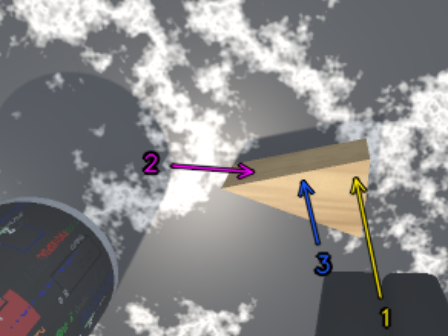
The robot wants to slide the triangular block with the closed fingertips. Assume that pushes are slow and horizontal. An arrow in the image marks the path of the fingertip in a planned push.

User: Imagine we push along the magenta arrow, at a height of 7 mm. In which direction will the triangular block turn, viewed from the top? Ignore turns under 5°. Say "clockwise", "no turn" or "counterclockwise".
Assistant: no turn

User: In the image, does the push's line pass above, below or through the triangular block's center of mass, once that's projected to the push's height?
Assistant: Through it

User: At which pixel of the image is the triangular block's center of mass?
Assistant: (318, 182)

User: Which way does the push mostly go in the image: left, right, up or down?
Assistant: right
